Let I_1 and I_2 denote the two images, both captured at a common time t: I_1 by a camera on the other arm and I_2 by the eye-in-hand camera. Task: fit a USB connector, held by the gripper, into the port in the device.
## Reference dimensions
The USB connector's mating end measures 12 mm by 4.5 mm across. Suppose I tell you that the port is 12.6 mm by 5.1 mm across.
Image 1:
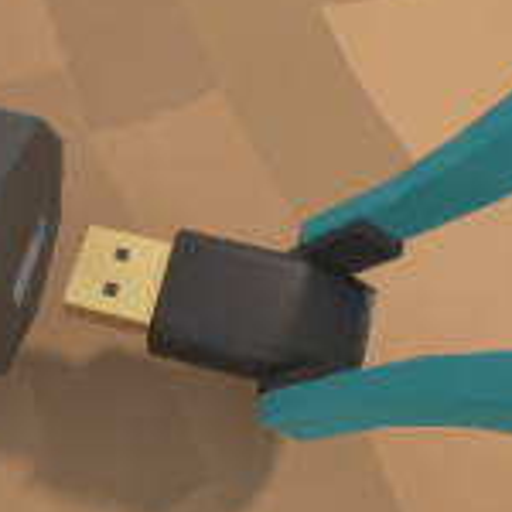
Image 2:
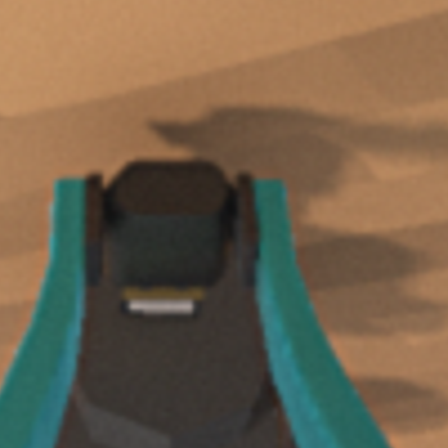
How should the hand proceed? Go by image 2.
It's lined up and straight, so guide it straight in.
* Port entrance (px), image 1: (30, 258)
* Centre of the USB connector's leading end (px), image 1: (75, 269)
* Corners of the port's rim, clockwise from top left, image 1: (42, 209), (46, 227), (18, 307), (13, 291)
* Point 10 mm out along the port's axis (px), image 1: (102, 275)
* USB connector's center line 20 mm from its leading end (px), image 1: (221, 304)
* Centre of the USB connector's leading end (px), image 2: (162, 286)
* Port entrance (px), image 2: (161, 299)
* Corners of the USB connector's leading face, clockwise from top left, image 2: (122, 271), (202, 272), (202, 300), (122, 300)
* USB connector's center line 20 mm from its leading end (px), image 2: (166, 239)
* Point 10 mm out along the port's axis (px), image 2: (163, 278)
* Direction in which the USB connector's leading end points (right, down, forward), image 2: [-0.07, 0.41, 0.91]
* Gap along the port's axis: 6.3 mm
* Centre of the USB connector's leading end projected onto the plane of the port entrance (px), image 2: (161, 299)
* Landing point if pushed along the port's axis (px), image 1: (30, 258)
